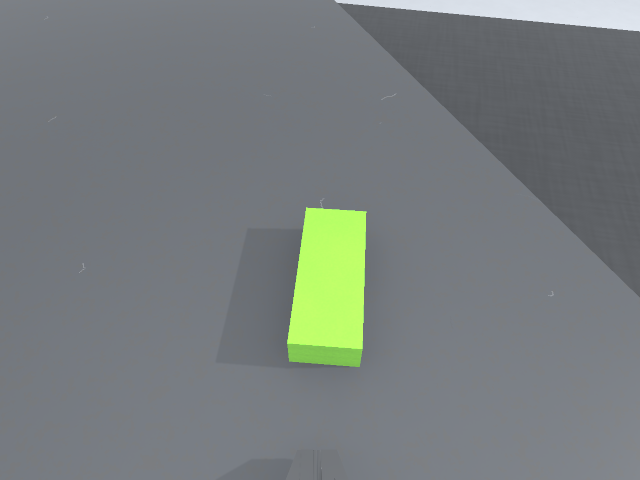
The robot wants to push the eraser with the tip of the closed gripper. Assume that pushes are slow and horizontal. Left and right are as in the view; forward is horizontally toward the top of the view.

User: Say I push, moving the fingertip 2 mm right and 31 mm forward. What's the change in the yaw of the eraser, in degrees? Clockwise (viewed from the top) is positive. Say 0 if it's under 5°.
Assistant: 0
